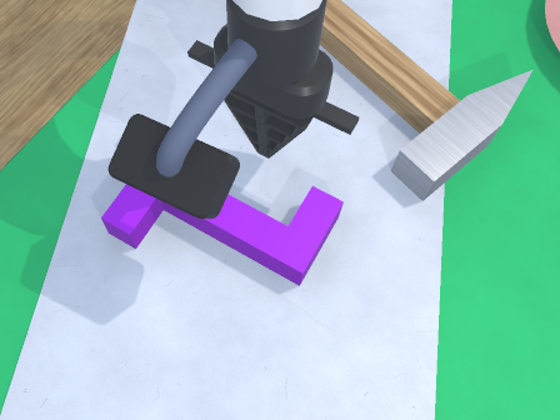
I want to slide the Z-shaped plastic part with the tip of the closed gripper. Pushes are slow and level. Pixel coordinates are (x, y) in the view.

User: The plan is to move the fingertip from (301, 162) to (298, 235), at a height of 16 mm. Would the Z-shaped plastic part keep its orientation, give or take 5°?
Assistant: No.

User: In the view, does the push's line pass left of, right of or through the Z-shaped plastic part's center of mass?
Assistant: Right of it

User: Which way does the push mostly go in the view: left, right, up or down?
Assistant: down
